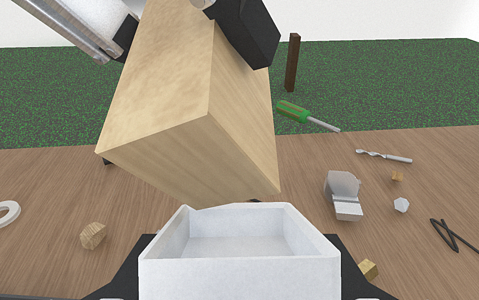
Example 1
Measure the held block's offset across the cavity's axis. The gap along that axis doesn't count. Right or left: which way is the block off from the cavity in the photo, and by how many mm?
Left, 12.5 mm
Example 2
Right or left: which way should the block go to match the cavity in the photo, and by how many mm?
Right, 12.5 mm
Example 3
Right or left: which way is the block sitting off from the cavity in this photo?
left
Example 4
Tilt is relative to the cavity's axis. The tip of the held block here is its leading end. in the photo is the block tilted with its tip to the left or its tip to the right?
left
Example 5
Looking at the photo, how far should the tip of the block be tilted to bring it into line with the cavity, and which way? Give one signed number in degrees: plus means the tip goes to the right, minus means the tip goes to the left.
2°
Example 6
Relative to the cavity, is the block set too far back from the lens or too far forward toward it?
Too far forward toward the lens, 7.0 mm.
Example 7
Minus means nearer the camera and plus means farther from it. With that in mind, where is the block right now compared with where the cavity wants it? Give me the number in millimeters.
-7.0 mm
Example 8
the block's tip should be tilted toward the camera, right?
no
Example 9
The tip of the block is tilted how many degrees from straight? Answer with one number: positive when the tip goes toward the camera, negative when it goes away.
+34°
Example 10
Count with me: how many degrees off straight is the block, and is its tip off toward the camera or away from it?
34 degrees, toward the camera.
